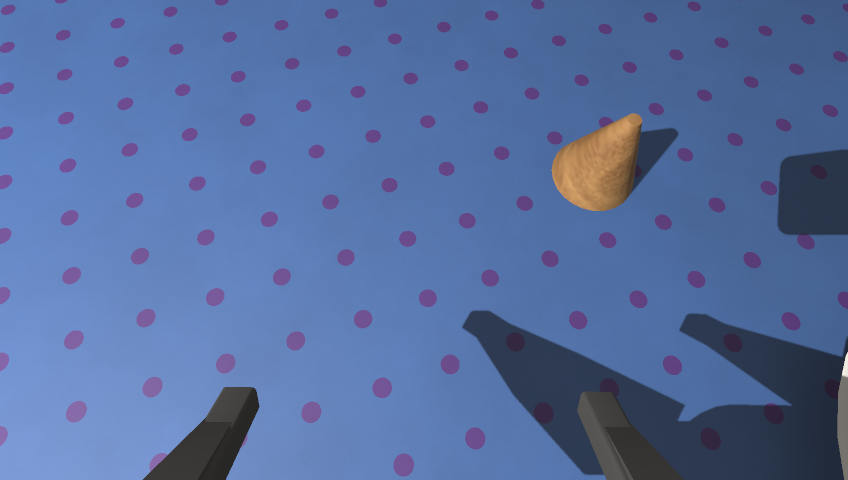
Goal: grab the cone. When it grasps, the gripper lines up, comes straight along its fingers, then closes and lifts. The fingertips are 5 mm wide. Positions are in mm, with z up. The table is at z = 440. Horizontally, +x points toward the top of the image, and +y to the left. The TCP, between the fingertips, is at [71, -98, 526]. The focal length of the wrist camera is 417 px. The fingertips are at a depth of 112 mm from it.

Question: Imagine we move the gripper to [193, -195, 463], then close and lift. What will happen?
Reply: It's held firmly, and lifts cleanly.

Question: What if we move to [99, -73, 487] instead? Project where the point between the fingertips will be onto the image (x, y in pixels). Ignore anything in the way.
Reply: [354, 318]

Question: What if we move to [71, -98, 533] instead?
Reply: [418, 399]

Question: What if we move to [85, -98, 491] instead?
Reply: [419, 355]

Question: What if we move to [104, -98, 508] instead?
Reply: [419, 293]
